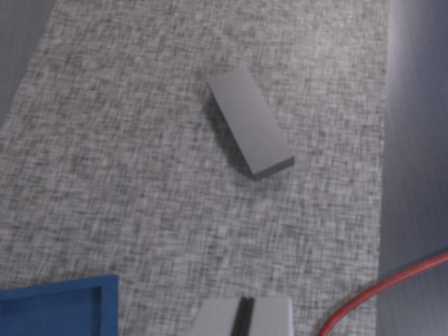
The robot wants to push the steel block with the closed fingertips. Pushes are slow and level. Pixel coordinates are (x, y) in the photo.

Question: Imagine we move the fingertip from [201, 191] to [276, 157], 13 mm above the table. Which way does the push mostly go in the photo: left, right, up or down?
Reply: right

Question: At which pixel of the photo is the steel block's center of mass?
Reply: [250, 122]

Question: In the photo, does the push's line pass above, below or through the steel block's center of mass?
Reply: Below it

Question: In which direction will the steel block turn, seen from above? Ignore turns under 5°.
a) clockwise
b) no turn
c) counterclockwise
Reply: c
